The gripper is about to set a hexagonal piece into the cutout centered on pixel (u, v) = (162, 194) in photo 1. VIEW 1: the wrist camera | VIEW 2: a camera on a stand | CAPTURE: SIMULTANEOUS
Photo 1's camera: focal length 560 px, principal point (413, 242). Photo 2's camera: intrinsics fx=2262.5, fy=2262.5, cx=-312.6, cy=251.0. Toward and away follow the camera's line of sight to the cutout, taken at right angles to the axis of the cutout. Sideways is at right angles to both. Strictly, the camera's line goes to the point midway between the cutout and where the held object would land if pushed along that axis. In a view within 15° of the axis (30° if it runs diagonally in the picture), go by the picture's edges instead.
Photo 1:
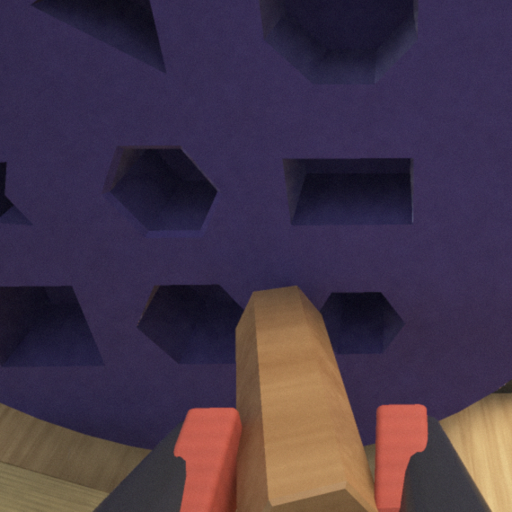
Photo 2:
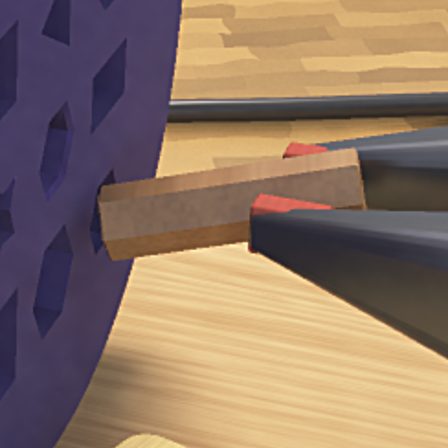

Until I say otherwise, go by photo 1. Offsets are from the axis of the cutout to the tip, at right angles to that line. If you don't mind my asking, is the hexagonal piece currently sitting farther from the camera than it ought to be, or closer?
farther
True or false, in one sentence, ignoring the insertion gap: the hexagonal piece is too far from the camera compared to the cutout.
True, it is too far from the camera.
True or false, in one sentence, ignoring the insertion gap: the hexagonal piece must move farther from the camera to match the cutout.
False, it must not move farther from the camera.
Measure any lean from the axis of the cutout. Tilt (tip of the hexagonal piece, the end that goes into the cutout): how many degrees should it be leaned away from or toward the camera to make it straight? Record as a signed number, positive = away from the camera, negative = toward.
-19°
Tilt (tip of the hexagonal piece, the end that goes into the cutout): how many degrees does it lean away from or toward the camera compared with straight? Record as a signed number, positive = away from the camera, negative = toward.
19°
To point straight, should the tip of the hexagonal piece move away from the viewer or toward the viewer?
toward
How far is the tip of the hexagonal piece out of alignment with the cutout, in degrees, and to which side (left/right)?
7 degrees, left
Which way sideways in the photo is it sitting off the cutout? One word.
right
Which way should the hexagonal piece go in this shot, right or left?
It should go left.
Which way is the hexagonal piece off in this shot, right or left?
It's off to the right.
